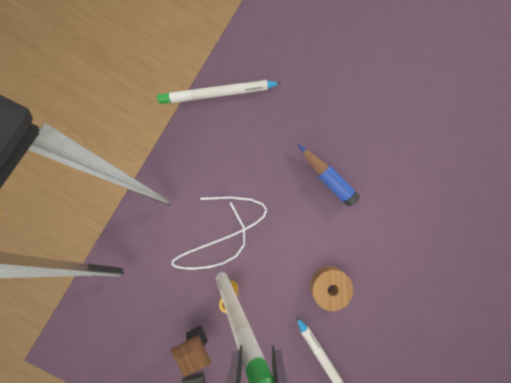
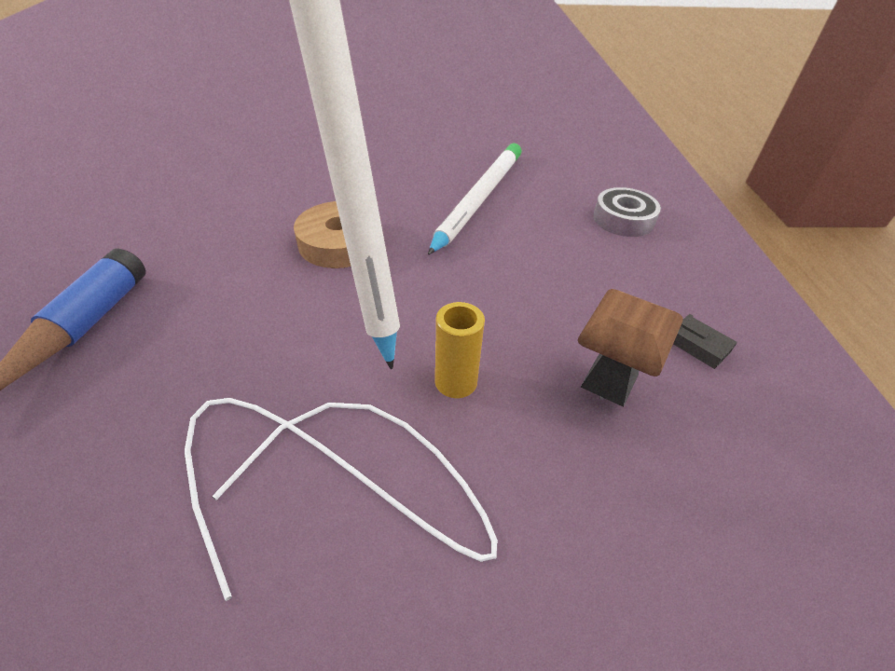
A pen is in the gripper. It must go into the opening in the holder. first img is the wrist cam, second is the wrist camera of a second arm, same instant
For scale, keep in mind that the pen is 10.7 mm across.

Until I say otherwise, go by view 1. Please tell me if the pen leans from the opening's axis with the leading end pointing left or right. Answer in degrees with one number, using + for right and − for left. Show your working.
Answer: Leading end at [219, 271]
50 mm back along its center line: [228, 294]
If it were straight, that would be at [212, 295]
The difference has a component of 15.2 px right
At about 1.27 px/mm, that's 15.2 / 1.27 = 12.0 mm
Its back end leans asin(12.0 / 50) = 14° that way, so its leading end points left
Final answer: -14
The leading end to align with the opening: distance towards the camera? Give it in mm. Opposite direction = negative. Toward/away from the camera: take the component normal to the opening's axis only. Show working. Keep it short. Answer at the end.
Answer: View 1: leading end at [219, 271], opening at [228, 304]
View 2: leading end at [391, 368], opening at [460, 317]
Let g be the gap along the axis, d the offset away from view 1's camera, and s the offset to the right in view 1
s ≈ -15.1 mm
In view 1 it looks -28.3 mm out along the axis: 0.47 g + 0.88 d + 0.05 s = -28.3
In view 2 it looks -18.4 mm out along the axis: 0.73 g + 0.29 d + 0.62 s = -18.4
Solving: g = 0.1 mm, d = -31.3 mm
Final answer: -31.3
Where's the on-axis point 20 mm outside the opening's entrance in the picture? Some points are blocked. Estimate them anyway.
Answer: [226, 316]
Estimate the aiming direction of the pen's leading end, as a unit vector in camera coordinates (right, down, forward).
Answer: [-0.30, 0.00, 0.96]
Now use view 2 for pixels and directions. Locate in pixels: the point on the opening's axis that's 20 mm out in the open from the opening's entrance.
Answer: [463, 275]
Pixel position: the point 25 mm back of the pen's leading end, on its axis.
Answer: [377, 303]
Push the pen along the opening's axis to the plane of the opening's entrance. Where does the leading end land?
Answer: [391, 368]
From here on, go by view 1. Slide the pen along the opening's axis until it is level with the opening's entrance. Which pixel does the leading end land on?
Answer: [219, 271]
